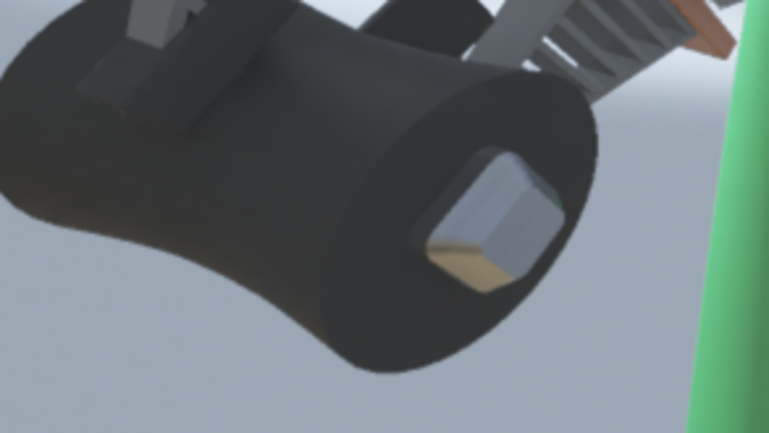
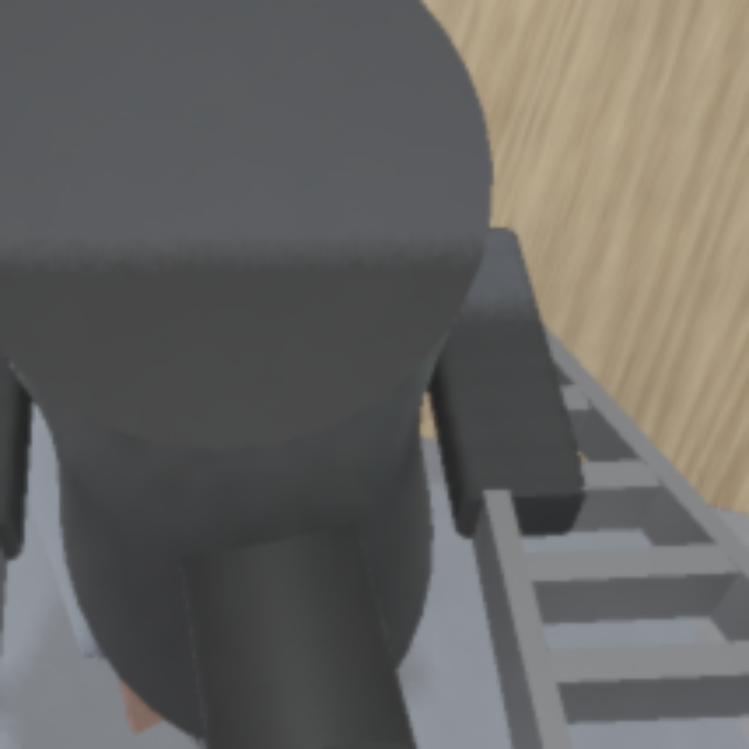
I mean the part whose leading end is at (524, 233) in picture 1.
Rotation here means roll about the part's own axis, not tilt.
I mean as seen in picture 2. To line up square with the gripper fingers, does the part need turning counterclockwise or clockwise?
Clockwise
